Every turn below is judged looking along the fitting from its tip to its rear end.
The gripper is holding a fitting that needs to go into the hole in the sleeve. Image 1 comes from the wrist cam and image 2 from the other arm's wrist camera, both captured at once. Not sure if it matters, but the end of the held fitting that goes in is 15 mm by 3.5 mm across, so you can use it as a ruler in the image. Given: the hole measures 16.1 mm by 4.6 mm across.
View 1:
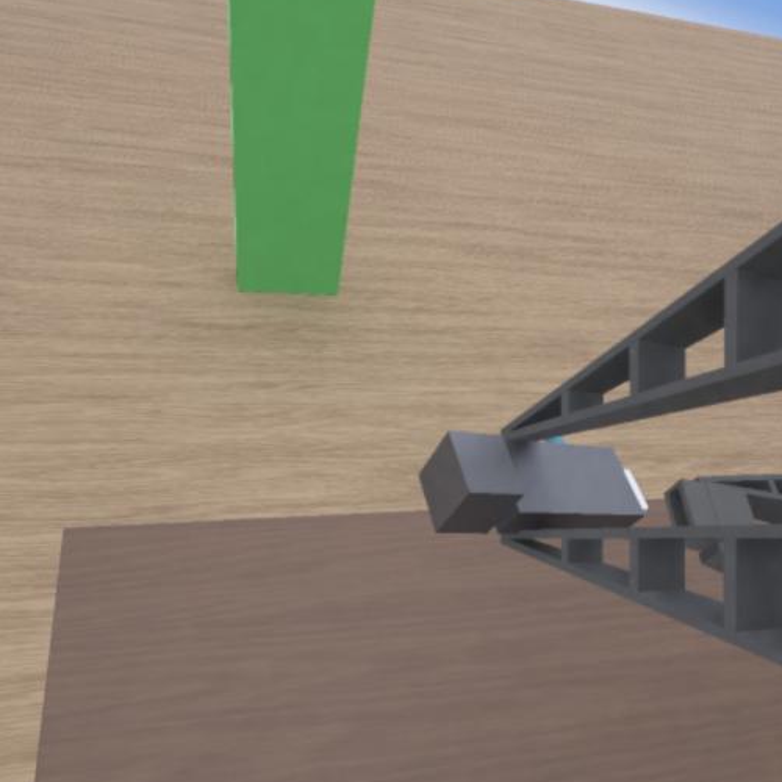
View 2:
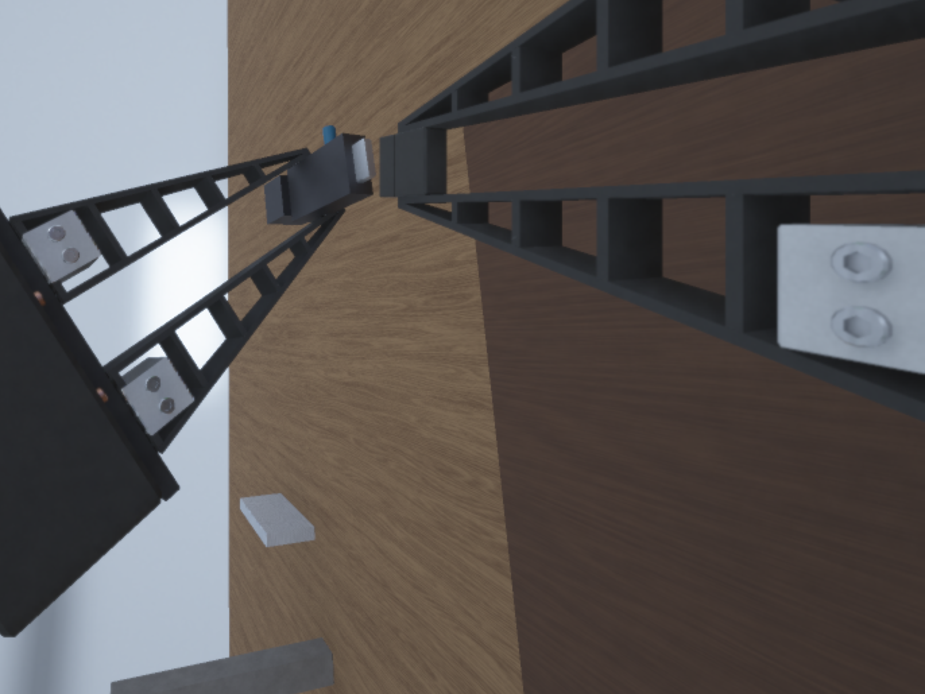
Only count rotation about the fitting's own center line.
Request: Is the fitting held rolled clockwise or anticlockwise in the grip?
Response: Clockwise

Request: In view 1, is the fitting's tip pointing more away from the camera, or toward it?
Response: Away

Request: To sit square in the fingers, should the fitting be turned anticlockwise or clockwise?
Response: Anticlockwise
